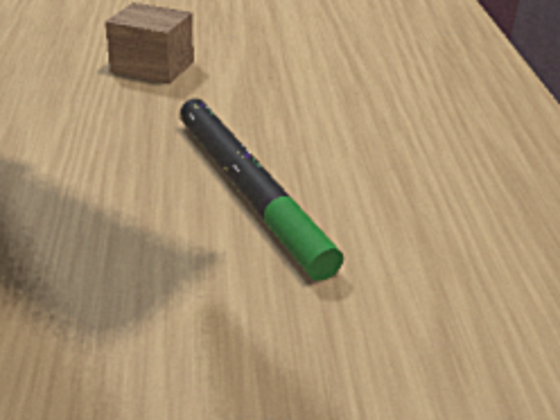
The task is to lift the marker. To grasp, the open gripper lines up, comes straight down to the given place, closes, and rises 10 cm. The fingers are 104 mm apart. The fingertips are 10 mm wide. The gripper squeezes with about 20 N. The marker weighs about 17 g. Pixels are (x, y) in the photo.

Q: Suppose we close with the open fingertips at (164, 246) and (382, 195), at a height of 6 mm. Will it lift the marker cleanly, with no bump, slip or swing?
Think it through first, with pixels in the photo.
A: Way in: clear.
The fingers overlap it by 10 mm from their tips.
Width at the pads: 16 mm
Once gripped, the pads press on it head-on.
Weight: about 17 g
Center of mass: (250, 177), 31 mm horizontally from the middle of where it's gripped
The pads can hold that.
Answer: Yes.
